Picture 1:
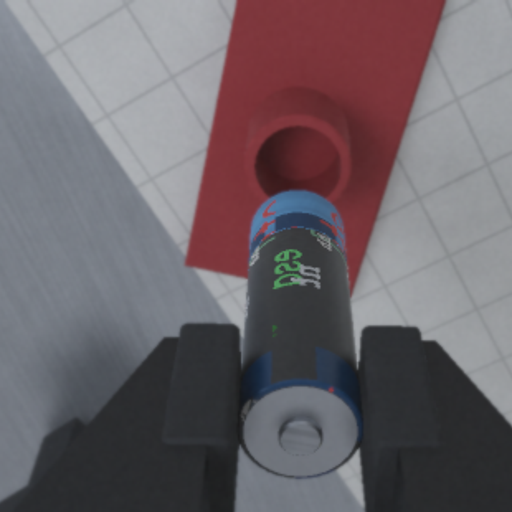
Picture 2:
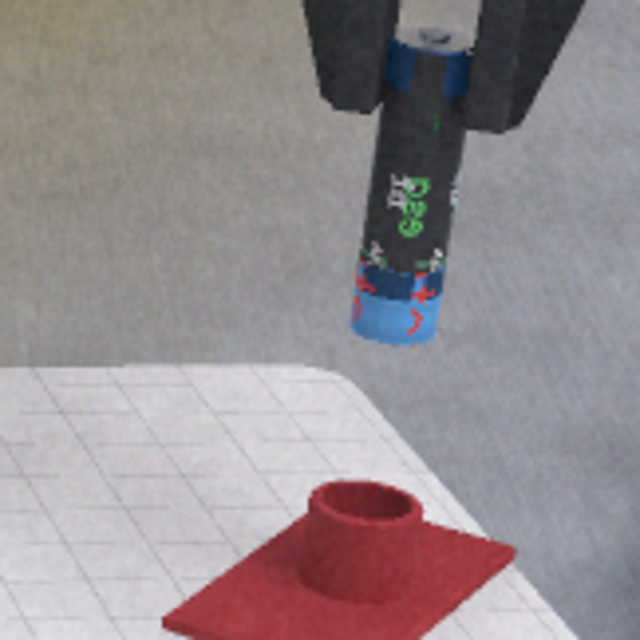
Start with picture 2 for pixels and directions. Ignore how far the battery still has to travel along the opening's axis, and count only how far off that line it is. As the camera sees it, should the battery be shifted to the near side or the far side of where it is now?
the far side
